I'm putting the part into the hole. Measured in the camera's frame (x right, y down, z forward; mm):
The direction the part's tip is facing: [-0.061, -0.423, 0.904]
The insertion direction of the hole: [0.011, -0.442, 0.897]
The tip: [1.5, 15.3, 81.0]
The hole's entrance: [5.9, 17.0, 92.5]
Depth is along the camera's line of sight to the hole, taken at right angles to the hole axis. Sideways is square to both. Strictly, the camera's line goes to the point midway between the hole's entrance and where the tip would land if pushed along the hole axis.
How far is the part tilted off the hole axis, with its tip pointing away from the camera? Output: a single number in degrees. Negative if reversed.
1

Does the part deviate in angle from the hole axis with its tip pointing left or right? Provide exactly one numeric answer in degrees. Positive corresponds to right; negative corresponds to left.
-4

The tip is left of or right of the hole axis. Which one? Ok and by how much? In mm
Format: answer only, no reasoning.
3.8 mm left

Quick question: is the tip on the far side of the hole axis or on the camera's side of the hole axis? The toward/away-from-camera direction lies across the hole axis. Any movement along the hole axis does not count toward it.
camera's side
